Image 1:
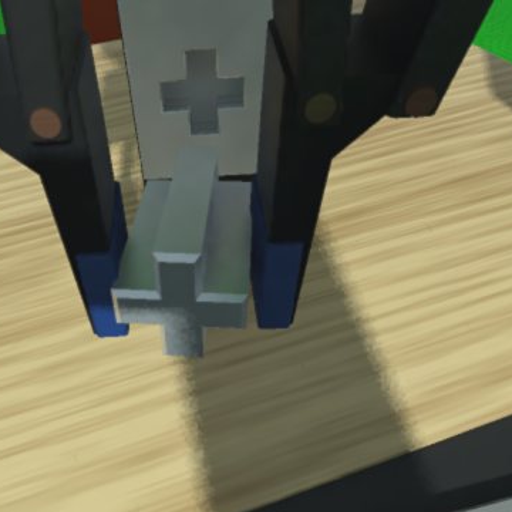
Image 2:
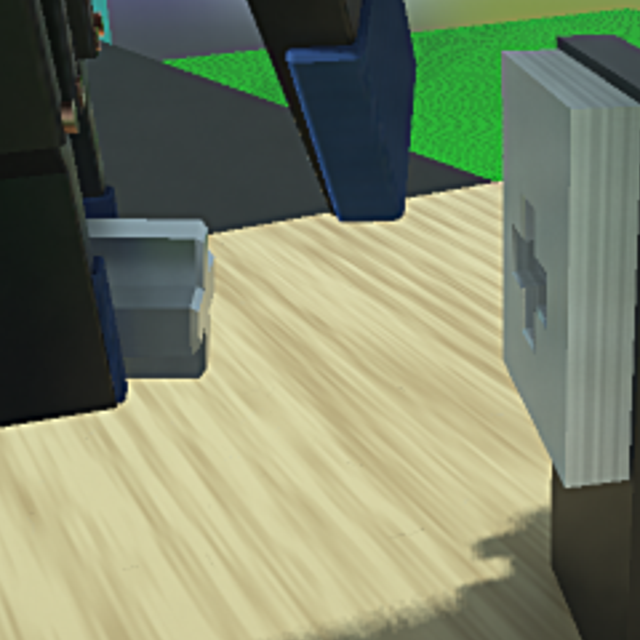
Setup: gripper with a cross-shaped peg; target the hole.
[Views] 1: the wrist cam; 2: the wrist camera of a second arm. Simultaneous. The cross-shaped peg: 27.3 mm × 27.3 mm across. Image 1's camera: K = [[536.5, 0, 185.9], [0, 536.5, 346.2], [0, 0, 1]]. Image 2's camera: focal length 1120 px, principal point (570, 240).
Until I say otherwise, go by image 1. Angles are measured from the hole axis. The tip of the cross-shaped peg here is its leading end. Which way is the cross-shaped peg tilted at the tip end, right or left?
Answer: Right
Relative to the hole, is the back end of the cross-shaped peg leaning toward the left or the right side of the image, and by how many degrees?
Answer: Toward the left side, 5 degrees
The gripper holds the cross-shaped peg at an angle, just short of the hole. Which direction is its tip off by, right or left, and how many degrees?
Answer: Right, 5 degrees
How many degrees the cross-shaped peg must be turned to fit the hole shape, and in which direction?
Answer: 2° counterclockwise
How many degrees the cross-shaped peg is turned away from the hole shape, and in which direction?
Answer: 2° clockwise
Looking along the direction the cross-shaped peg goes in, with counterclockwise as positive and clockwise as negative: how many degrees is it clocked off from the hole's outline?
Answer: -2°
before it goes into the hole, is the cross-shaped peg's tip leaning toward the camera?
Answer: no
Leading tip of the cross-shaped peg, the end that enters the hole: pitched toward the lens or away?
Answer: Away
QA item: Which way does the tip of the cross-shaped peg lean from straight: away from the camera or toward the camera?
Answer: The tip leans 4° away from the camera.
